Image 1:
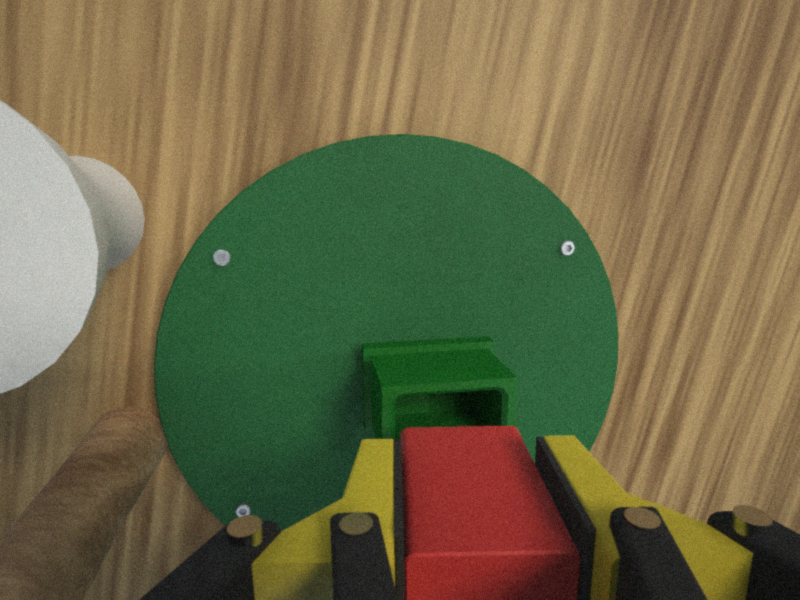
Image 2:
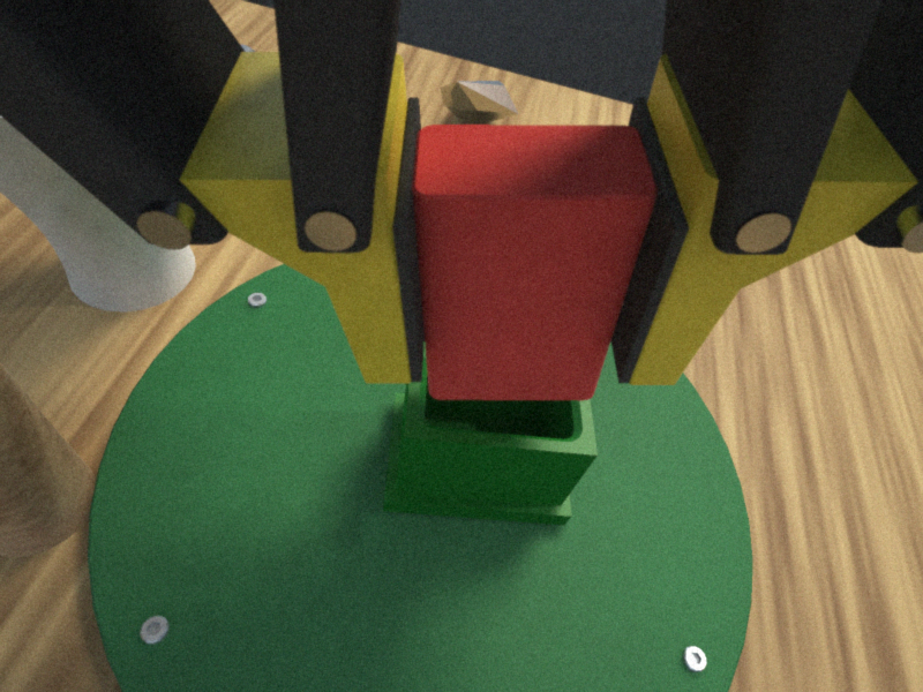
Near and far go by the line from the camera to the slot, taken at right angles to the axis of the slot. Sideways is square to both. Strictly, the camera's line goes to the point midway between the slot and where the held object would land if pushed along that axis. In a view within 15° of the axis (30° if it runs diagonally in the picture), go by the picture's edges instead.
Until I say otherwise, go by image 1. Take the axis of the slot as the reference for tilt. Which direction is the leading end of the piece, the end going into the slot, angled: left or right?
right

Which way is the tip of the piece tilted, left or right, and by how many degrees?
Right, 8 degrees

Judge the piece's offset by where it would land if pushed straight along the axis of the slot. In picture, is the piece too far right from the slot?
No

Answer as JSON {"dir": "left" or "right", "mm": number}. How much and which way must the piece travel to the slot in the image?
{"dir": "right", "mm": 1.7}

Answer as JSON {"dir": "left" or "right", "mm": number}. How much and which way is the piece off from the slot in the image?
{"dir": "left", "mm": 1.7}

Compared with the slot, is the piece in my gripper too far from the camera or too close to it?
It's too far from the camera.
